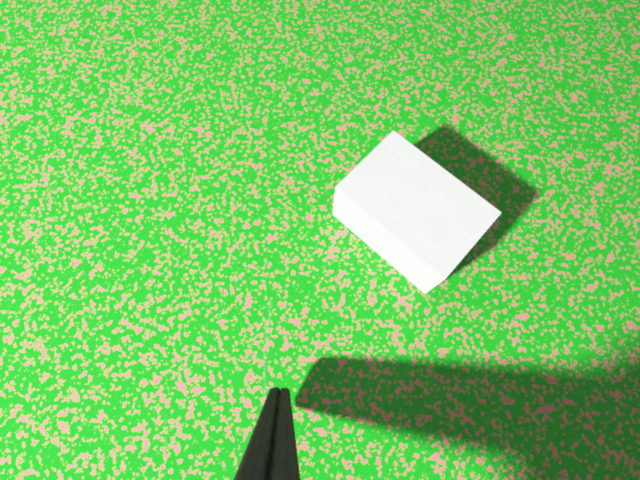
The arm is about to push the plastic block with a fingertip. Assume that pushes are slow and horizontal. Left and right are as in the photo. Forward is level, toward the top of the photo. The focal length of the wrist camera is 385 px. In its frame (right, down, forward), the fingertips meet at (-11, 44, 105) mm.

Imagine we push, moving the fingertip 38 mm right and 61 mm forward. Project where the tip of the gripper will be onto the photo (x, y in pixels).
(403, 196)

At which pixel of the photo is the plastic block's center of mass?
(409, 213)

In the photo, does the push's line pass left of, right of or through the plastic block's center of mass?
Left of it

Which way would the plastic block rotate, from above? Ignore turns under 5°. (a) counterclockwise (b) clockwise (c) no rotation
b
